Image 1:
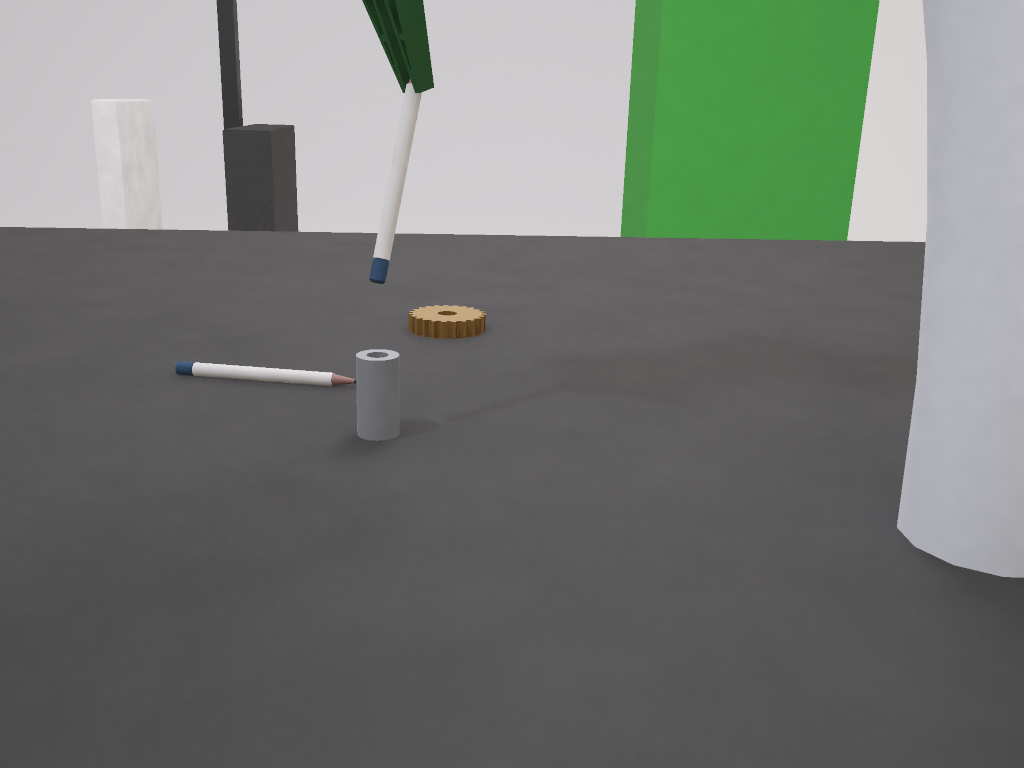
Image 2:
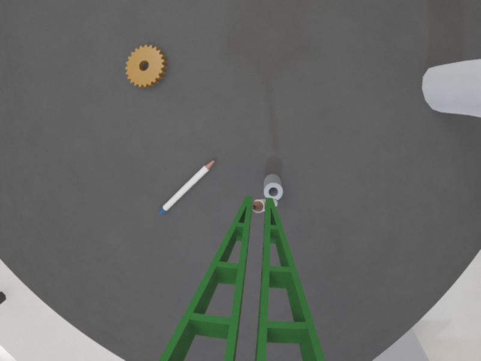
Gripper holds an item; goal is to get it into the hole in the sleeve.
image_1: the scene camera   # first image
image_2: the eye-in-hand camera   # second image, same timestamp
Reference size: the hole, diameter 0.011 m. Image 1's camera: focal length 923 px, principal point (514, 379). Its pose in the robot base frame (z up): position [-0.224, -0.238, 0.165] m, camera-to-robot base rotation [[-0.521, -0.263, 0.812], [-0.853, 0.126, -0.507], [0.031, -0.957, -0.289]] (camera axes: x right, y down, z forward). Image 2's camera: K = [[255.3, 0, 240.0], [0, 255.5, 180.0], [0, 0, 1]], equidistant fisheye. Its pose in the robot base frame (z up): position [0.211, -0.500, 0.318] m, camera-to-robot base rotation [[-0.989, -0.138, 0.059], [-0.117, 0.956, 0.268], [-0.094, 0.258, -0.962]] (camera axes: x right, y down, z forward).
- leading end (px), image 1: (376, 282)
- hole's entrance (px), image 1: (377, 354)
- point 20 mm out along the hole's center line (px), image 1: (377, 315)
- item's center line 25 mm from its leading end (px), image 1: (386, 232)
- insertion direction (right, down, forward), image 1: [-0.03, 0.96, 0.29]
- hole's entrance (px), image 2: (273, 191)
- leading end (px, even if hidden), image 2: (274, 202)
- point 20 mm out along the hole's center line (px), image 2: (273, 197)
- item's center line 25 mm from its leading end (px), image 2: (271, 203)
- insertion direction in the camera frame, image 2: [0.09, -0.26, 0.96]
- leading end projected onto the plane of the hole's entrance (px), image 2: (273, 191)
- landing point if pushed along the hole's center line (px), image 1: (377, 354)
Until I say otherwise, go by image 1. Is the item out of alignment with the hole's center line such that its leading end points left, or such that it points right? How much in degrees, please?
11 degrees left
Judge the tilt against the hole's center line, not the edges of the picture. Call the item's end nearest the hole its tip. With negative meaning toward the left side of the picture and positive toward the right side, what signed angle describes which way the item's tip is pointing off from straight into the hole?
-11°
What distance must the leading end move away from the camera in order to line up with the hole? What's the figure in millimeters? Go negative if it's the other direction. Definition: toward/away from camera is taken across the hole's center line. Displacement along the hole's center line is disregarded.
0.0
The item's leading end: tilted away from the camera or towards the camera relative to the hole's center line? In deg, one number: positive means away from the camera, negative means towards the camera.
-17
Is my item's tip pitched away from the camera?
No.
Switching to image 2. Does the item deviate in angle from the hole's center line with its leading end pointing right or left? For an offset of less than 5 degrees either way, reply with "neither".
right
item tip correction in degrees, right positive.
-6
